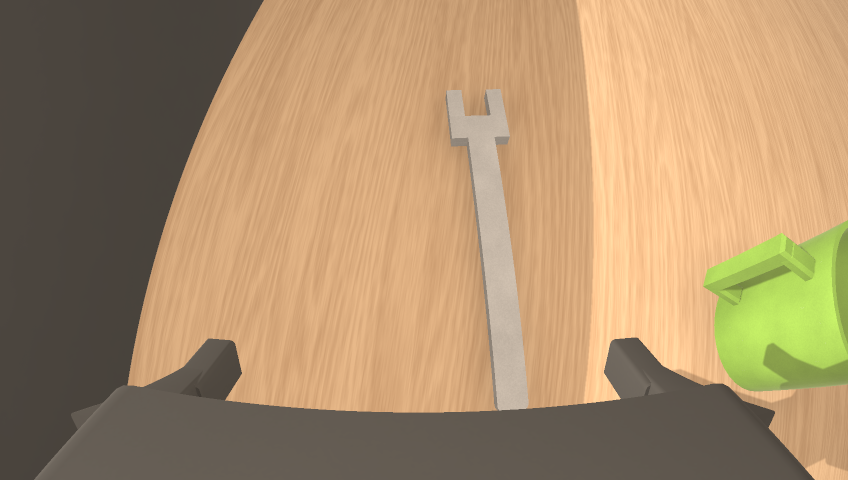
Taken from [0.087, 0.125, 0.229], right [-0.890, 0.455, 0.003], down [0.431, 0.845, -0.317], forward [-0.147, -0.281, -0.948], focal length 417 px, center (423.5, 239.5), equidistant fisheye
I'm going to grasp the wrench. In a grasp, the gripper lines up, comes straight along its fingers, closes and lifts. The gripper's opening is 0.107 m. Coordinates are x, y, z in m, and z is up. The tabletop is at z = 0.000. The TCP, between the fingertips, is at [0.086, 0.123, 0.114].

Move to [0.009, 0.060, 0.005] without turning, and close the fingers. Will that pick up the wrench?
Yes

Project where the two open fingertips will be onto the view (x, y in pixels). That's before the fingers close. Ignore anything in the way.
[398, 209] and [575, 210]

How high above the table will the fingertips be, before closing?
0.005 m

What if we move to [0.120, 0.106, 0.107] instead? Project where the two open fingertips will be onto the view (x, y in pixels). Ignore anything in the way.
[150, 350] and [475, 366]

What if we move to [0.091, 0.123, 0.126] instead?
[202, 363] and [609, 365]
